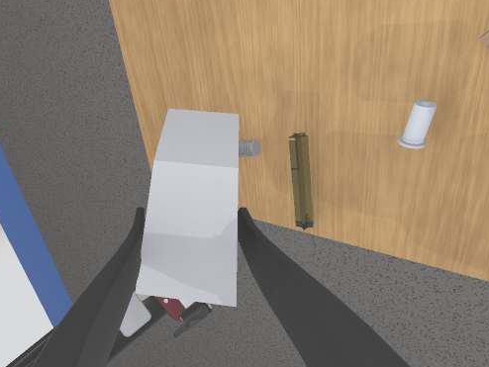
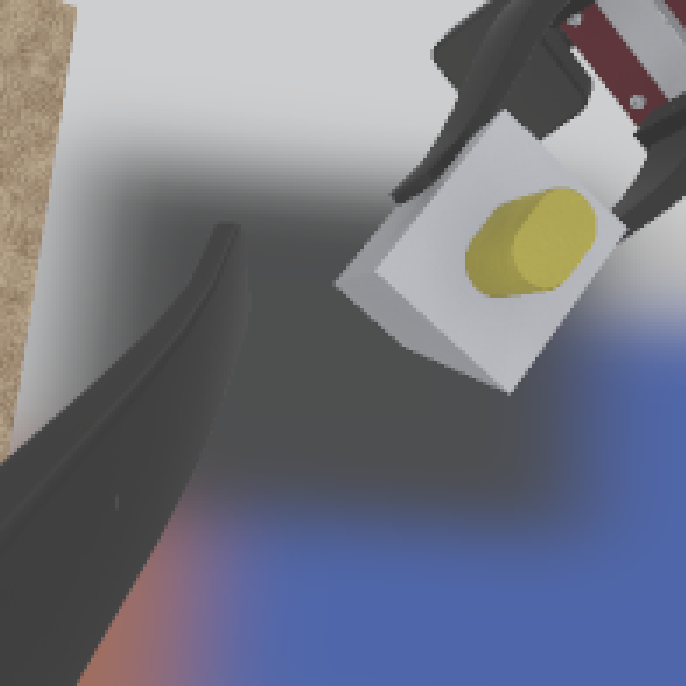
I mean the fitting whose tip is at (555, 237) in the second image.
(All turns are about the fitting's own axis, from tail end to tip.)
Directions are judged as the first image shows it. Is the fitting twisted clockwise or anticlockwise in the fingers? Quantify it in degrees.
Clockwise, 8.5°
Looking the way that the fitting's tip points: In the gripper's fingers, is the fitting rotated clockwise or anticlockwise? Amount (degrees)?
Clockwise, 8.5°
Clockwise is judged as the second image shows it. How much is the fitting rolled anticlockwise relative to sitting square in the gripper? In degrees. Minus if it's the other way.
8.5
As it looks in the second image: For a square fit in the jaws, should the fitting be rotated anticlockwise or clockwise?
Clockwise
